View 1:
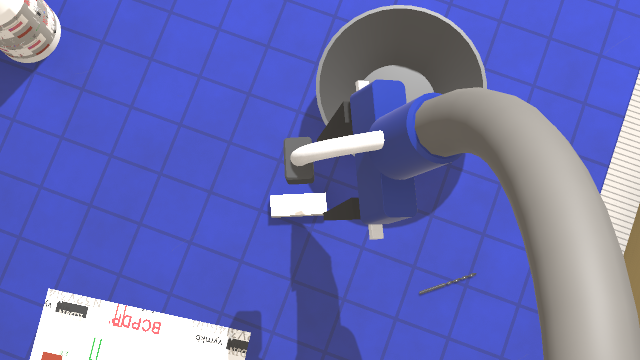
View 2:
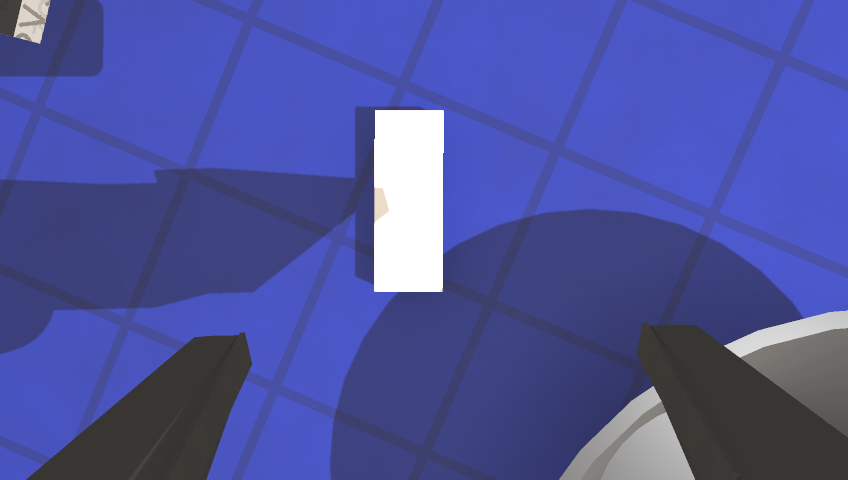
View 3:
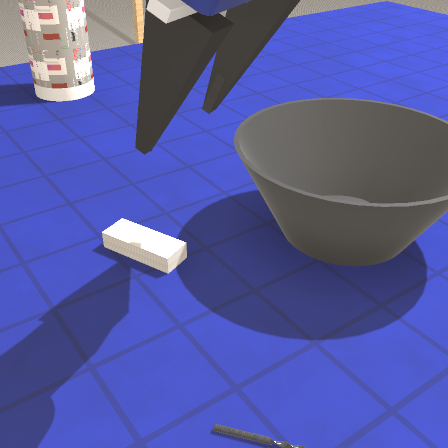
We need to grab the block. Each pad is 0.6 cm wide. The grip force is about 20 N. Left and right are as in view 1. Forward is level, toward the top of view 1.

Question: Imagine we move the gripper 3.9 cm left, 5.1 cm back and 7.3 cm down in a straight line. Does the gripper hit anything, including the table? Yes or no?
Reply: No
